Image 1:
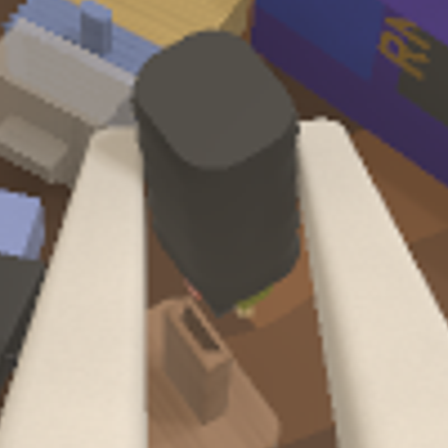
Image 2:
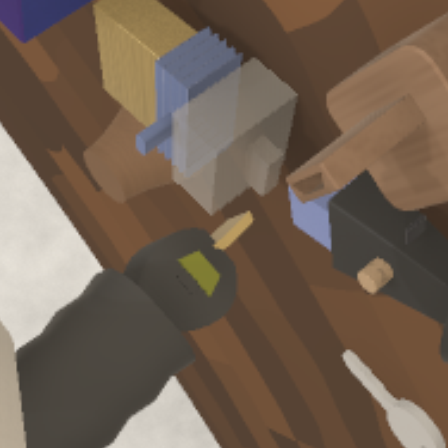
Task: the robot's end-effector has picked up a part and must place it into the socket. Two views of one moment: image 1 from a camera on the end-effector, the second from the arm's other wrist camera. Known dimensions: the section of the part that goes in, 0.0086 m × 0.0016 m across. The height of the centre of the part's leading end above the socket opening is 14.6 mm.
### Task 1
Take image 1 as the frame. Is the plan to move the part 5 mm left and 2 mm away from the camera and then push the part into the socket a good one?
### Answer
Not yet. Swing the part's tail end 5 degrees right and 4 degrees away from the camera, pivoting on its tip. Then make that move, and push it straight in.
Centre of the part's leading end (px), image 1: [232, 298]
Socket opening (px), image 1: [198, 331]
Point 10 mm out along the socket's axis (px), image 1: [200, 300]
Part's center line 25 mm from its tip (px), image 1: [224, 218]
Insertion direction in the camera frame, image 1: [-0.04, 0.58, 0.81]
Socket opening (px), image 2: [310, 185]
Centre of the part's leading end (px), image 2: [242, 219]
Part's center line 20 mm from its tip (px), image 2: [145, 314]
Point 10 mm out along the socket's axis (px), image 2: [264, 220]
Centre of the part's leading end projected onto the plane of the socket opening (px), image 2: [312, 164]
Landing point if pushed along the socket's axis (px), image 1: [227, 343]
